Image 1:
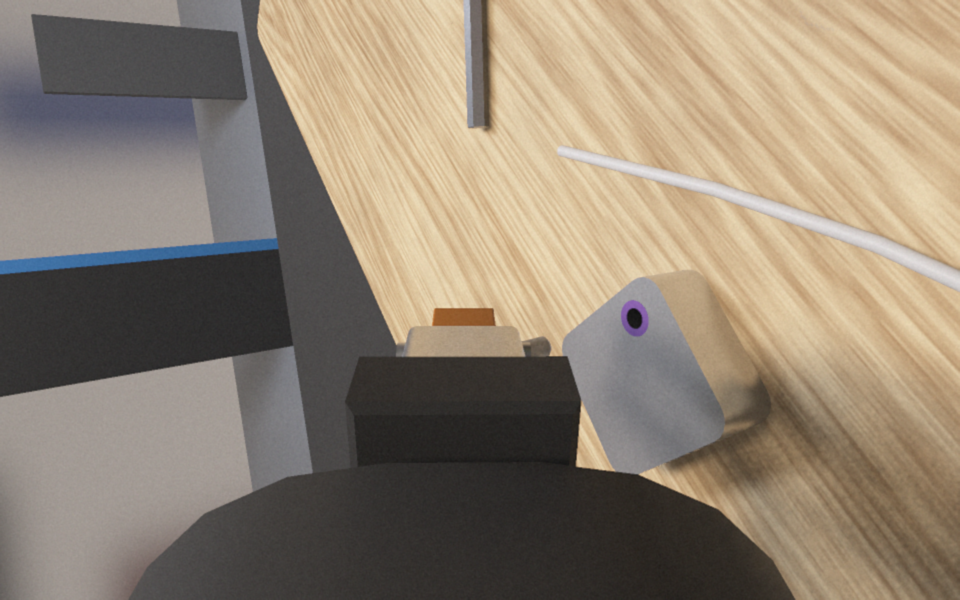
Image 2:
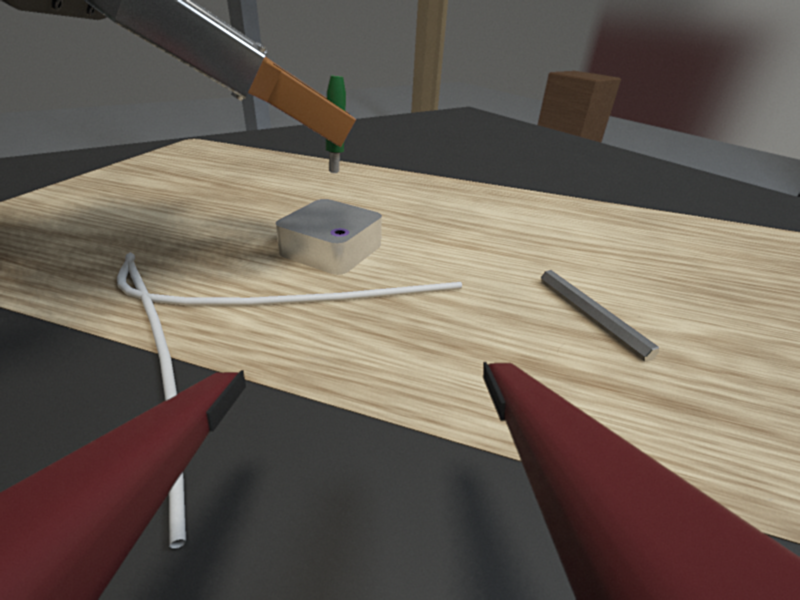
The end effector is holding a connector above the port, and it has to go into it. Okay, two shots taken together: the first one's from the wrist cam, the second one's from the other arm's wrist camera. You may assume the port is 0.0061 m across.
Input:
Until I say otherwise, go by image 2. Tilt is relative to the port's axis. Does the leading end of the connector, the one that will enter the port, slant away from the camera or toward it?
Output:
toward
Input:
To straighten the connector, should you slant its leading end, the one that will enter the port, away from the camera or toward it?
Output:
away
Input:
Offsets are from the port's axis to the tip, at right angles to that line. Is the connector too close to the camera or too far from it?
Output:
Too far
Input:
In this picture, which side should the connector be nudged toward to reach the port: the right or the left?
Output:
It should be nudged toward the right.
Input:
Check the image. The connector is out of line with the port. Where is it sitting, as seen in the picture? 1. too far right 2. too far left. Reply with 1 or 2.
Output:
2
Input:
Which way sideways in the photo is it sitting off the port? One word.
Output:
left
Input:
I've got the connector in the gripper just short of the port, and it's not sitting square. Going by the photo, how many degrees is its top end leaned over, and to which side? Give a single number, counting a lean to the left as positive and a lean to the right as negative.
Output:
-4°
